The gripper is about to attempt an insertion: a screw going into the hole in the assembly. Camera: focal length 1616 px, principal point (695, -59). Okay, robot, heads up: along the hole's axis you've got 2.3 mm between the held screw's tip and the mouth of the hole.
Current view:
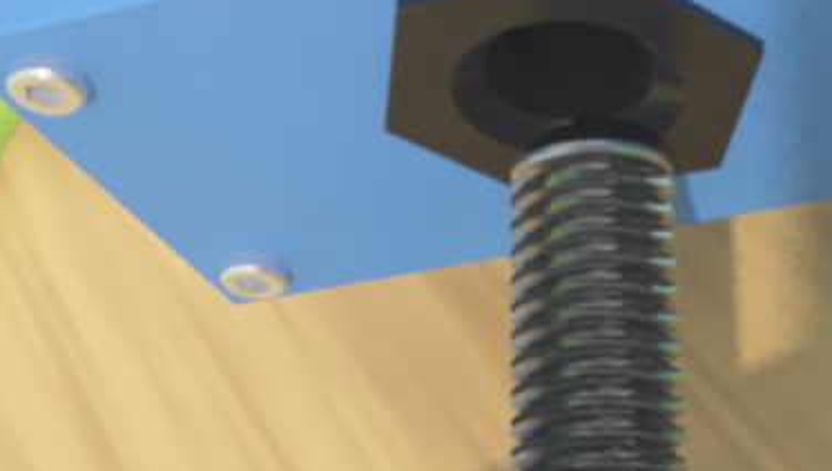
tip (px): (592, 168)
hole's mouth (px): (568, 93)
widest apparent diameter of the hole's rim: 177 px
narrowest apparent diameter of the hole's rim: 103 px
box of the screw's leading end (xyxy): [511, 136, 672, 197]
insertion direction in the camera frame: [0.00, -0.75, 0.66]
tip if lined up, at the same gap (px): (566, 120)
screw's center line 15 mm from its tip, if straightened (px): (582, 362)
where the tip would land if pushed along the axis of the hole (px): (593, 141)
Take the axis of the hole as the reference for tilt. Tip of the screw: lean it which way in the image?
Right
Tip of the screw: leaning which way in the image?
Left
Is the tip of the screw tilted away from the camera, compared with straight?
No
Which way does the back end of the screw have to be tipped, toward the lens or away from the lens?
Toward the lens
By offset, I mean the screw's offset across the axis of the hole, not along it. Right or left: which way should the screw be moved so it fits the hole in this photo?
left
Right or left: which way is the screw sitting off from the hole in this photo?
right
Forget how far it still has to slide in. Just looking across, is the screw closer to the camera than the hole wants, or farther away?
farther away
